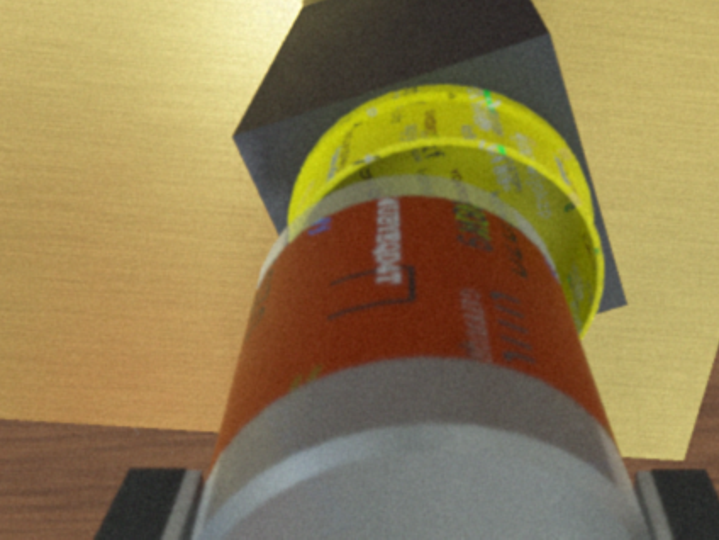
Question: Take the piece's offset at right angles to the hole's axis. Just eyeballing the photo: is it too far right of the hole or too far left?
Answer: It's too far left.
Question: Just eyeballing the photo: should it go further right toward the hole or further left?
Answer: It should go further right.
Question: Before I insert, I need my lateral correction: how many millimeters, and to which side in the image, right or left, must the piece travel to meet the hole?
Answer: 7.6 mm, right
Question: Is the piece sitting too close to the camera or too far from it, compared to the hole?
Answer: Too far
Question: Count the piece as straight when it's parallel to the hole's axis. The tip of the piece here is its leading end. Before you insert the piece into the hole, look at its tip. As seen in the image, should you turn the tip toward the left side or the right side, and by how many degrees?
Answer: The right side, 2 degrees
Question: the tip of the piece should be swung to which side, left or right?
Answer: right
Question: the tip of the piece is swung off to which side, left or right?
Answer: left
